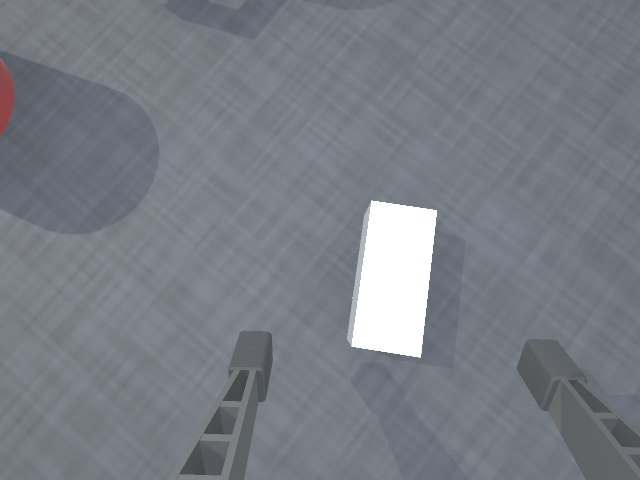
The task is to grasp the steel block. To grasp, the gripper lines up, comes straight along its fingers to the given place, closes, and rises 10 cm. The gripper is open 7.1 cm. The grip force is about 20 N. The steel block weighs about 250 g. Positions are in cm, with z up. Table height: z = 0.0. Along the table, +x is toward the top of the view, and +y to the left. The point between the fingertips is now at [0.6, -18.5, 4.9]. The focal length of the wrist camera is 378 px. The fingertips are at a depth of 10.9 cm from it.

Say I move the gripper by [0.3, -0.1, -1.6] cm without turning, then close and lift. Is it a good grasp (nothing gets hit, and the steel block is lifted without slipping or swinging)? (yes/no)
no

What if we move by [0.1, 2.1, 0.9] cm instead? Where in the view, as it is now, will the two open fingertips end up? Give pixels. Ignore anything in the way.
[188, 347] and [456, 355]

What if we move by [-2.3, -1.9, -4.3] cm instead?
[334, 393] and [517, 399]

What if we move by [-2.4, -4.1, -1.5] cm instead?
[406, 419] and [631, 426]

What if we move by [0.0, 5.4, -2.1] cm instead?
[124, 339] and [330, 345]
